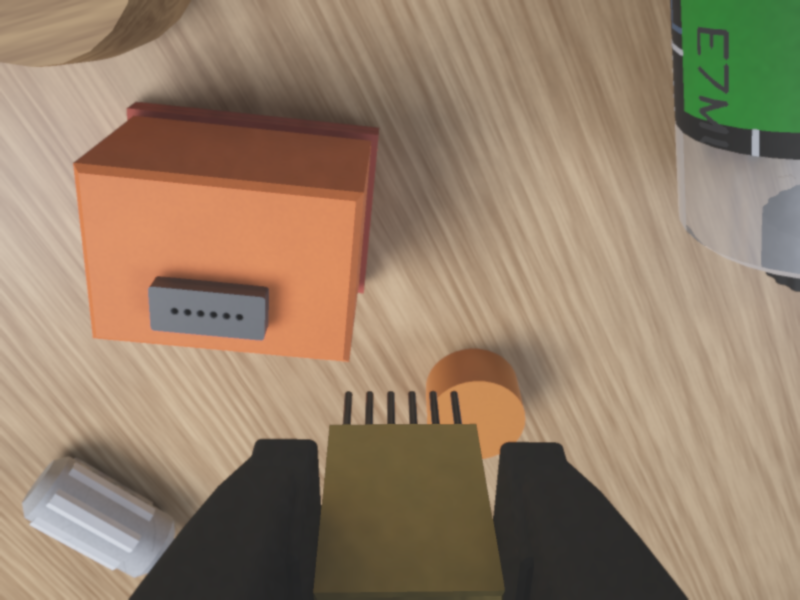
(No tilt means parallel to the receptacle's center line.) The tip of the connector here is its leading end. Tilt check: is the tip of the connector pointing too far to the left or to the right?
left
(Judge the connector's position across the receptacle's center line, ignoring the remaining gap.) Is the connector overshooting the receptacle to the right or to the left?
right
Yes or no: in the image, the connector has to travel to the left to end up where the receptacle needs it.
Yes
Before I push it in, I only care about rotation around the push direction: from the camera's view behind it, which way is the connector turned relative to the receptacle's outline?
Counterclockwise
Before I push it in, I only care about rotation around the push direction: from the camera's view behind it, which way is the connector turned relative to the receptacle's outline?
Counterclockwise
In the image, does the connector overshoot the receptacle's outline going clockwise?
No.
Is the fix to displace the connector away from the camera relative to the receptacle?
Yes
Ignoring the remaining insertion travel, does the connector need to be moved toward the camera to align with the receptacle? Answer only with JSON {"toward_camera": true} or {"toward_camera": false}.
{"toward_camera": false}
